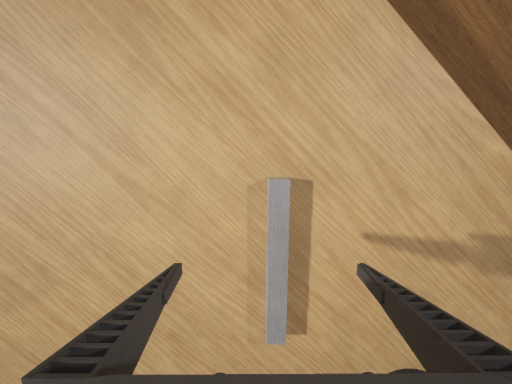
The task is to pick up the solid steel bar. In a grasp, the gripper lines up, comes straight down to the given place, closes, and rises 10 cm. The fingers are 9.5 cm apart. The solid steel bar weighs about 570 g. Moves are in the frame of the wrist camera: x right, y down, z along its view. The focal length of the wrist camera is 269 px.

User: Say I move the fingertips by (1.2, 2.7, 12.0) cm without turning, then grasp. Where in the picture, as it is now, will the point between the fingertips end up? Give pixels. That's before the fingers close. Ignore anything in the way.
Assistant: (276, 261)

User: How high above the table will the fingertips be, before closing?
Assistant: 1.3 cm

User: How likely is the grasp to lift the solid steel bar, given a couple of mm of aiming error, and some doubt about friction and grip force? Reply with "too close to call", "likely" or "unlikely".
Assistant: likely
